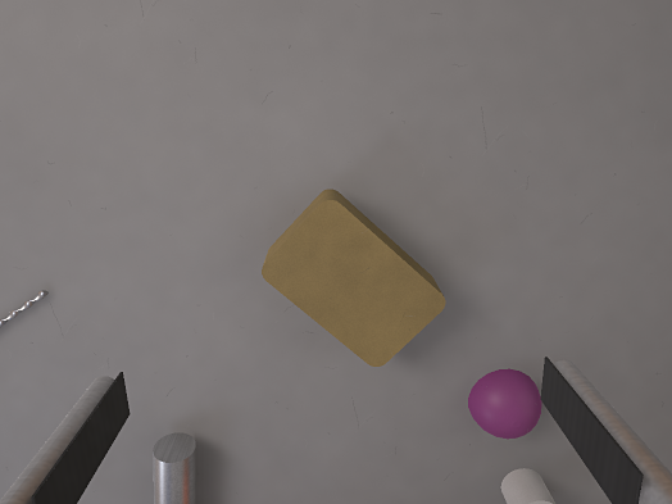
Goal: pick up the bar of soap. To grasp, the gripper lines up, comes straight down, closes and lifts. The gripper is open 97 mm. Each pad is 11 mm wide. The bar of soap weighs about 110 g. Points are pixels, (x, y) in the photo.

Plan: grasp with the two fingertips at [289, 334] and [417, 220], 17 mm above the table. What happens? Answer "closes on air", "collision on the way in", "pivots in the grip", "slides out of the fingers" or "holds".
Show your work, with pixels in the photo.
Way in: clear.
The fingers overlap it by 9 mm from their tips.
Width at the pads: 57 mm
Once gripped, the pads press on it head-on.
Weight: about 110 g
Center of mass: [353, 278], 2 mm horizontally from the middle of where it's gripped
The pads can hold that.
Answer: holds
